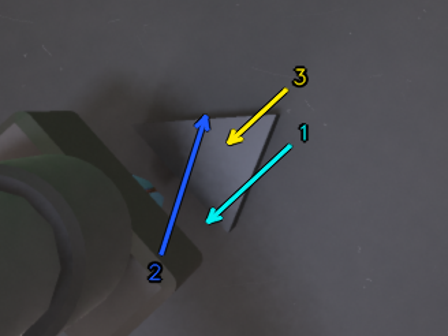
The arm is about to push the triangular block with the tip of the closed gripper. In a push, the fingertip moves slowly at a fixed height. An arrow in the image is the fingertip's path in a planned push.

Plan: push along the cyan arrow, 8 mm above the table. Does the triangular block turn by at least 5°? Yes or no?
Yes
